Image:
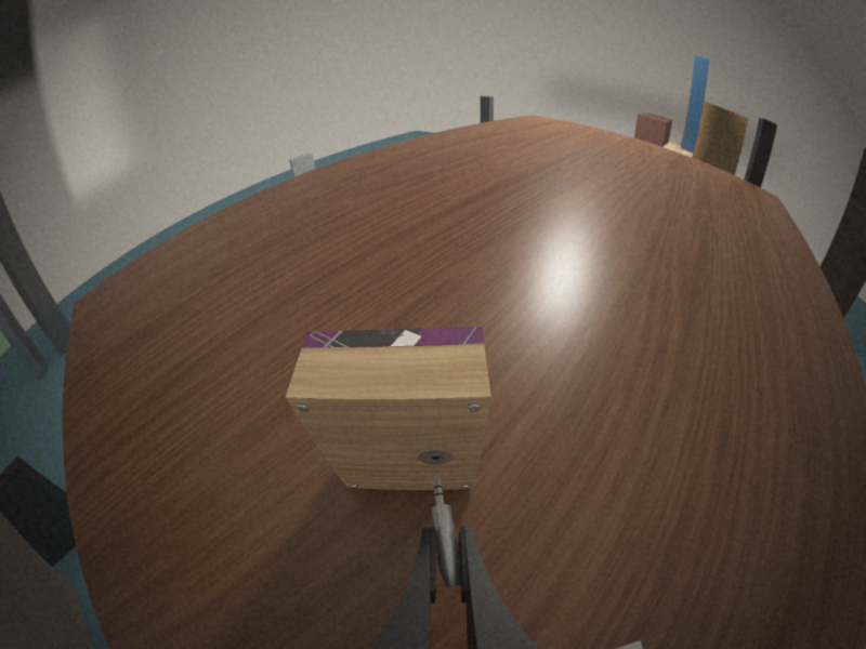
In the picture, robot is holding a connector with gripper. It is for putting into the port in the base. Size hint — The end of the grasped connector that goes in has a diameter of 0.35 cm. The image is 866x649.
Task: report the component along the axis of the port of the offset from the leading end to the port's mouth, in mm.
9.8

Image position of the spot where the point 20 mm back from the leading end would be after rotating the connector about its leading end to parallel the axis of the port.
(436, 523)

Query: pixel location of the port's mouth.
(435, 457)

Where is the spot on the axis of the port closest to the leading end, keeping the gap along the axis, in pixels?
(436, 478)

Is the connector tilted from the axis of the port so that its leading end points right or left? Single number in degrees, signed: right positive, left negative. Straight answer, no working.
-7

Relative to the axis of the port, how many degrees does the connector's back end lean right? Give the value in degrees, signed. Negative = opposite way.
+7

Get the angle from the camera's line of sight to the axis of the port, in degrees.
65

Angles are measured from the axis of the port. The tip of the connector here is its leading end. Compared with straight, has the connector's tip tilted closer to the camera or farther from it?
Farther from the camera.

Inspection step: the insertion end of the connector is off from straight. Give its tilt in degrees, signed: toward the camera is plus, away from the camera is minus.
-6°

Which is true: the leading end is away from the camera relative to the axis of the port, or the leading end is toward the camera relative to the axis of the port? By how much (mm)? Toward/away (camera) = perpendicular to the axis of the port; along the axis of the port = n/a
0.1 mm away

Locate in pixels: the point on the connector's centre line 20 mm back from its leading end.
(442, 521)

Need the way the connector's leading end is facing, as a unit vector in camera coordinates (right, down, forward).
[-0.12, -0.59, 0.80]
